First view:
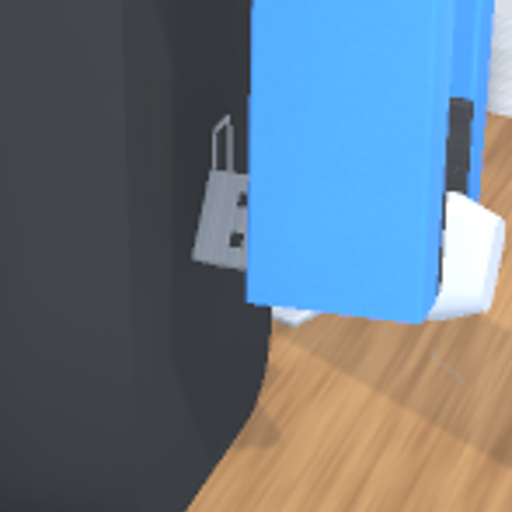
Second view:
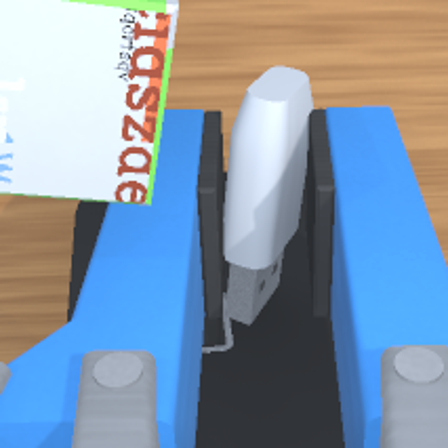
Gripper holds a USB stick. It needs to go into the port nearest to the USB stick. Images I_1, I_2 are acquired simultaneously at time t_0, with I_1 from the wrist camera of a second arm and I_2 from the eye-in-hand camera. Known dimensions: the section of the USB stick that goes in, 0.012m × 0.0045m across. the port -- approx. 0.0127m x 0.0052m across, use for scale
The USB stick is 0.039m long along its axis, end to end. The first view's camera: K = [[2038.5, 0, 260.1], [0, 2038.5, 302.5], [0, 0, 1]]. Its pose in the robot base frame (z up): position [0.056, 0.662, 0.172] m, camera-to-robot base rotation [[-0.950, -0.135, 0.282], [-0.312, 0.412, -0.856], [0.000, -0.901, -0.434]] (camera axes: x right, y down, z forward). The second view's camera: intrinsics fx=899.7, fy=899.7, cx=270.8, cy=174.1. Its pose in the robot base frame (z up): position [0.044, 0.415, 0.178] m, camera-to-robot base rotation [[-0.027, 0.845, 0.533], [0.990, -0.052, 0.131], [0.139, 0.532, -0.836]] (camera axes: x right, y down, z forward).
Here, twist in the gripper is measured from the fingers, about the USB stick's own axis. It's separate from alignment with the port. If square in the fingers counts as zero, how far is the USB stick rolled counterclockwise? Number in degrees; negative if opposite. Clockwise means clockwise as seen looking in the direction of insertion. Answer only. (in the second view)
-24
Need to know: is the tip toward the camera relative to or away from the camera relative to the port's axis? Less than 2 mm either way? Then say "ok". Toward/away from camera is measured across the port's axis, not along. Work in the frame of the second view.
away
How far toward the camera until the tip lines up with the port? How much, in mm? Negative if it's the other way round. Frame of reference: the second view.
4.0
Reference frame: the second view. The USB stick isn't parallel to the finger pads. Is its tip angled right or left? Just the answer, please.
left
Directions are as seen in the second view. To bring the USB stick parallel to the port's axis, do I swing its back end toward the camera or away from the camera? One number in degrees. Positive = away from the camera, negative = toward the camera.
-1
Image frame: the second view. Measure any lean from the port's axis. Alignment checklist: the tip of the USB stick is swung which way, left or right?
left
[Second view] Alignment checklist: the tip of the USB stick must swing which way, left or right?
right
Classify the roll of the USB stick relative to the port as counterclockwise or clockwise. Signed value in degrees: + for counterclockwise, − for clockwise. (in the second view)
-31
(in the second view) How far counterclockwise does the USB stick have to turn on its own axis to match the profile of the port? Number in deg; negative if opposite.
31
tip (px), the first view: [206, 216]
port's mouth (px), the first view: [221, 172]
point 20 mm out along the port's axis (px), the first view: [365, 189]
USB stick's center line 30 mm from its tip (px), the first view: [423, 252]
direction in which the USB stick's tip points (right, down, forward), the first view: [-0.92, -0.17, 0.35]
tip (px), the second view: [252, 300]
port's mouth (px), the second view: [206, 319]
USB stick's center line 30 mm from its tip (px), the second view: [271, 140]
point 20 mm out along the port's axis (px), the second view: [205, 216]
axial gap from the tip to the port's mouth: 0.5 mm
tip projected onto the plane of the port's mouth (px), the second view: [252, 303]
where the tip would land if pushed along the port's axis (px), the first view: [202, 215]
